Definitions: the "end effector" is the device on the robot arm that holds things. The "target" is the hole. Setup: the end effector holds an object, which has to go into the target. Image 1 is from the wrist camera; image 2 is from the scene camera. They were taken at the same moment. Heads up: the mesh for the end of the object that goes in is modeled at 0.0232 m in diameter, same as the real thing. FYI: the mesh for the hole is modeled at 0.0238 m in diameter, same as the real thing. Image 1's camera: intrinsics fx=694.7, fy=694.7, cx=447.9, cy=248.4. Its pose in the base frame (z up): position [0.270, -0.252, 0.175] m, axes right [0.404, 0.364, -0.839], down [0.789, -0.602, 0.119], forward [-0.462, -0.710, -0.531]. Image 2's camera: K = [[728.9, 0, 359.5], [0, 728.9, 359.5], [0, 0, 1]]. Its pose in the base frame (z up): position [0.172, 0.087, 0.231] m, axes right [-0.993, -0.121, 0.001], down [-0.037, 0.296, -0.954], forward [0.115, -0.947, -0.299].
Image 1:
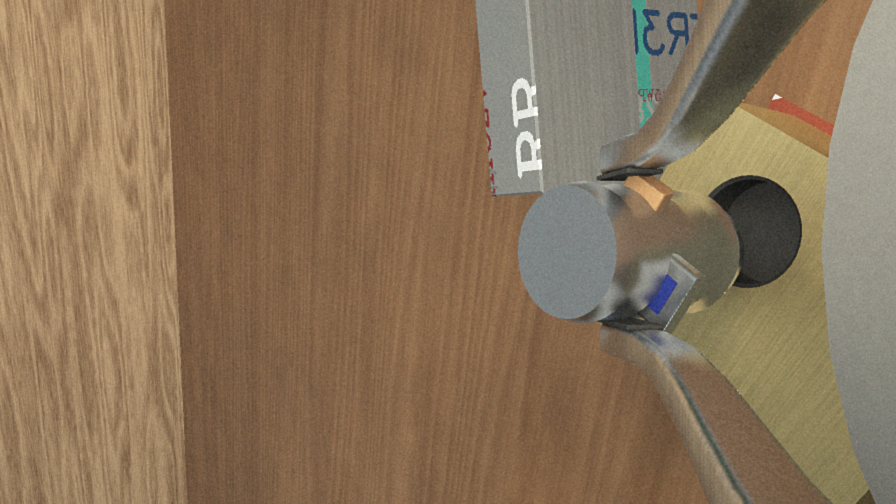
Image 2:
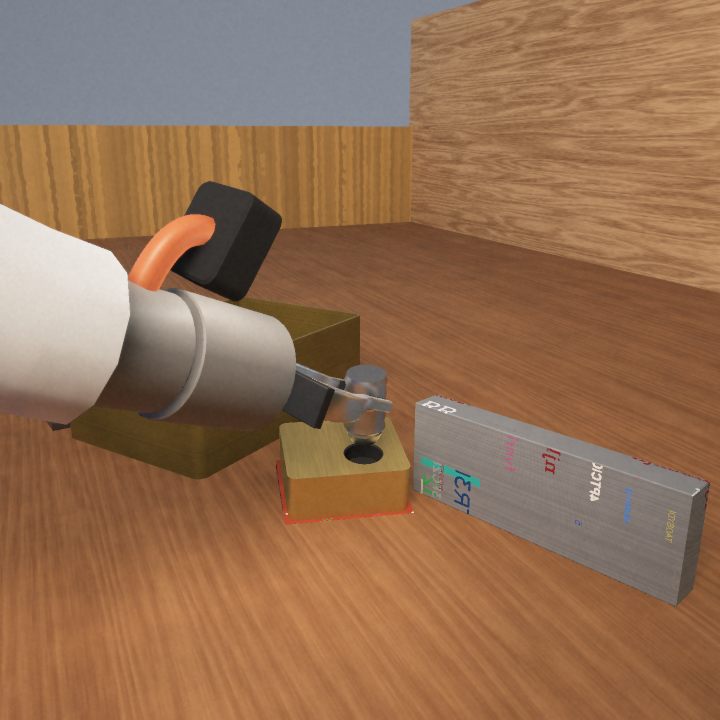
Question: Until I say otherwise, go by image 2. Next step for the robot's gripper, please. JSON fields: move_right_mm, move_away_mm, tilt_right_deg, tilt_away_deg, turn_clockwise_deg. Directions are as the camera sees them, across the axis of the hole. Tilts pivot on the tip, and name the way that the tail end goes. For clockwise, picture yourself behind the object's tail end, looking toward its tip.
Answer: {"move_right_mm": -0.1, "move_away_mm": -6.7, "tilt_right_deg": 0, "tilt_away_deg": 0, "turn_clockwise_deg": 0}

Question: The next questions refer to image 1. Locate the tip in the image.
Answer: (708, 251)

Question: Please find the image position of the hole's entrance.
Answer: (745, 231)

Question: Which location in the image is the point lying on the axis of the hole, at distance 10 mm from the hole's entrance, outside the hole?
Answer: (720, 230)

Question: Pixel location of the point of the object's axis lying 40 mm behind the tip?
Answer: (588, 252)

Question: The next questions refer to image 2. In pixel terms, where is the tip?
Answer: (364, 438)

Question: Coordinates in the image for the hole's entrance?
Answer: (363, 453)

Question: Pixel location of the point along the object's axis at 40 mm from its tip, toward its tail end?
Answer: (366, 383)

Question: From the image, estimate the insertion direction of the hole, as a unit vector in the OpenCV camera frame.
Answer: [-0.03, 0.90, 0.43]

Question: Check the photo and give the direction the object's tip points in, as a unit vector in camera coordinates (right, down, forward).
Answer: [-0.03, 0.90, 0.43]

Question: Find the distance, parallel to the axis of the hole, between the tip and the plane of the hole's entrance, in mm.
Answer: 6.9 mm

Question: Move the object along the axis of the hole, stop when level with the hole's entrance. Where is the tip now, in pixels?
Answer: (363, 447)

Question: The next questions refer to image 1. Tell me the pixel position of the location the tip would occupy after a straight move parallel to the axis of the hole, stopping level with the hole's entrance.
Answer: (725, 251)
